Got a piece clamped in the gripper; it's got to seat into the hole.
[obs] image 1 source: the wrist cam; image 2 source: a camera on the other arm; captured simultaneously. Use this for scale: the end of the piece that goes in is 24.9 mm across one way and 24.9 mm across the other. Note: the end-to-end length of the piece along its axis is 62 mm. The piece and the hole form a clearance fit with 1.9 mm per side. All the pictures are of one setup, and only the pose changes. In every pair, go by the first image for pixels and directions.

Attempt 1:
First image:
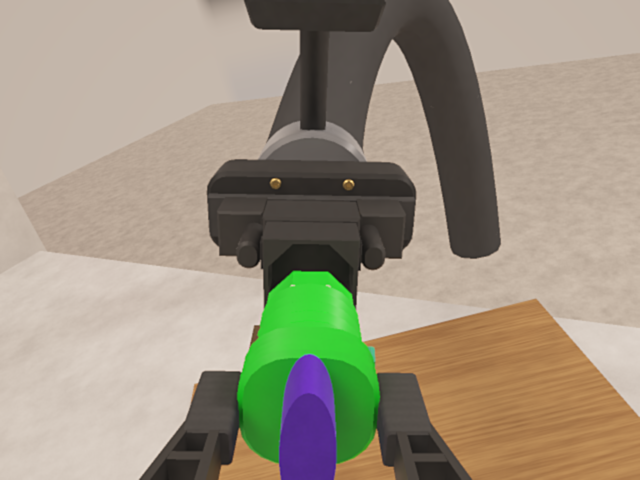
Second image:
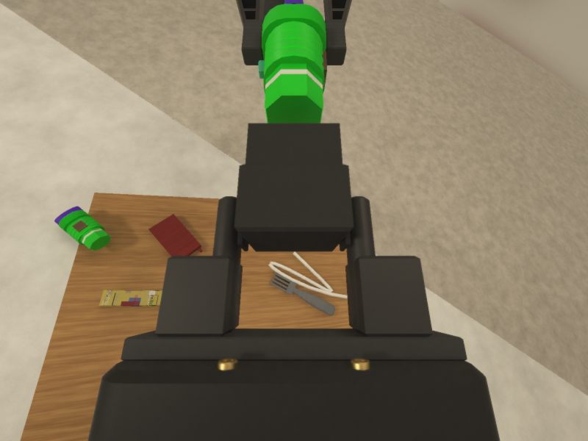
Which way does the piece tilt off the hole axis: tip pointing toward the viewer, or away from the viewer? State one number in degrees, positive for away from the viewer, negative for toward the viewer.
0

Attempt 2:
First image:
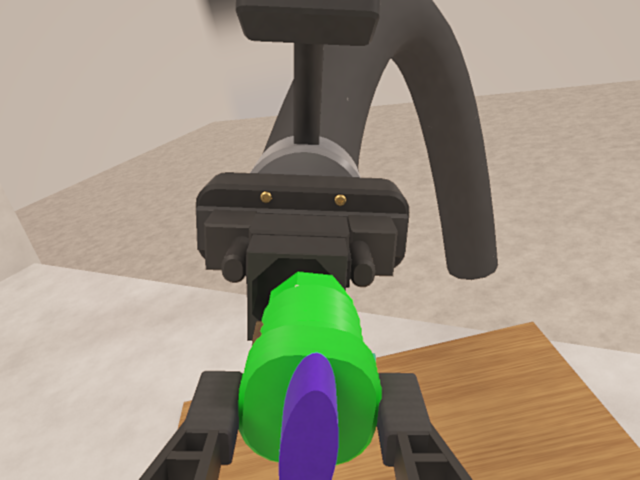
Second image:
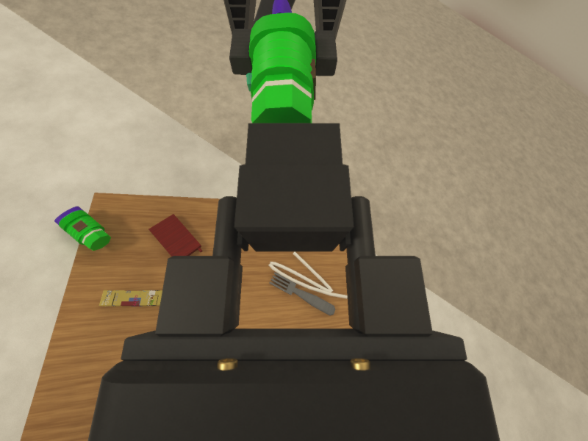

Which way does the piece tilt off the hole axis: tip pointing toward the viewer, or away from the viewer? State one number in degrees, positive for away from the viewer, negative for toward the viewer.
-1
